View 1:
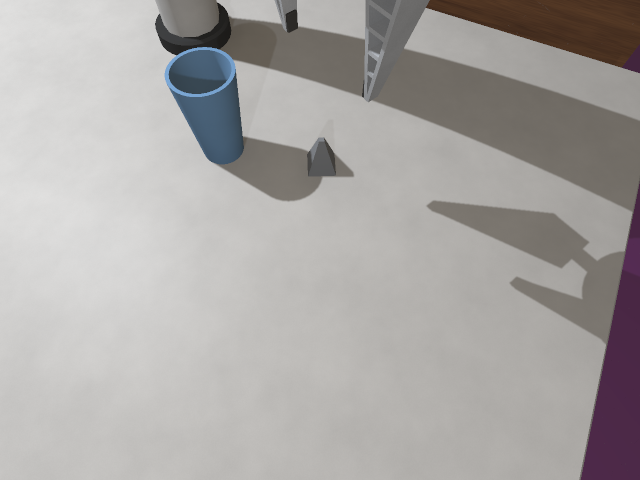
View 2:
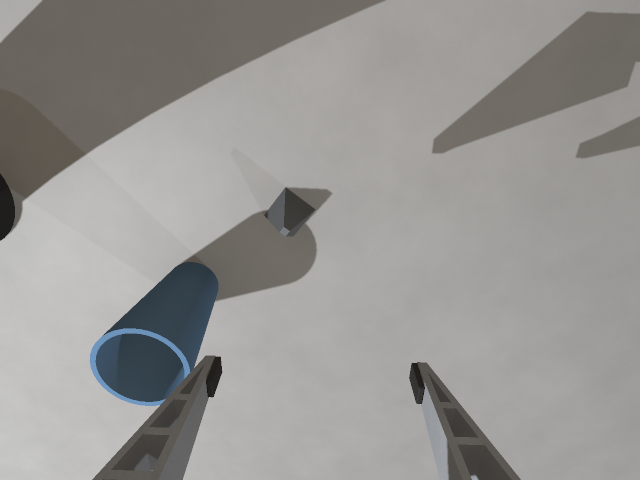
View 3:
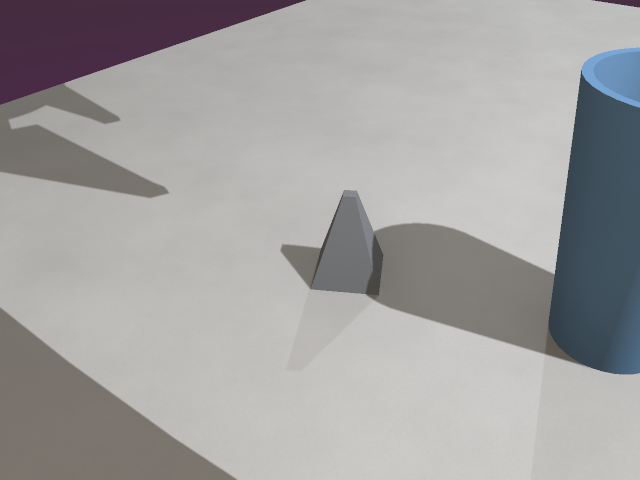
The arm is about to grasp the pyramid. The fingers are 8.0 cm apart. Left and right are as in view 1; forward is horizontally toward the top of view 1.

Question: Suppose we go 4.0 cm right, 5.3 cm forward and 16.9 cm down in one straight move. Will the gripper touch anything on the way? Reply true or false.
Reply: true
